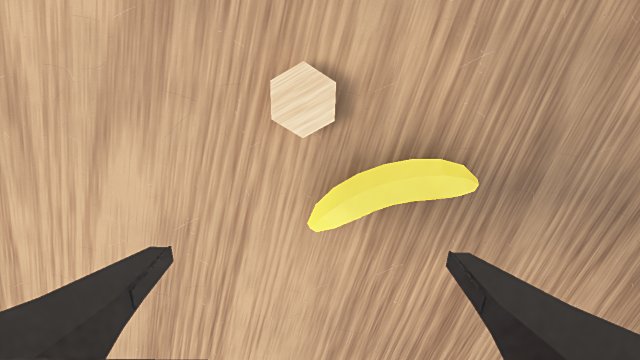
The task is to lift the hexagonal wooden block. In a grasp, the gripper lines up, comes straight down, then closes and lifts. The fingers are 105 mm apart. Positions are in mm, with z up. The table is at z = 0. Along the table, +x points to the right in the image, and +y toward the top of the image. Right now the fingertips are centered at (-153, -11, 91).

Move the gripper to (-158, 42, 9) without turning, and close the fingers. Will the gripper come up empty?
No.

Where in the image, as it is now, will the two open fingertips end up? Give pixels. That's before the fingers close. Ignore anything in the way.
(214, 96) and (392, 101)

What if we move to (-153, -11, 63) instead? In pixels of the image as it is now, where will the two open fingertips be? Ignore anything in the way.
(200, 220) and (422, 224)

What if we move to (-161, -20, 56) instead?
(192, 228) and (400, 232)
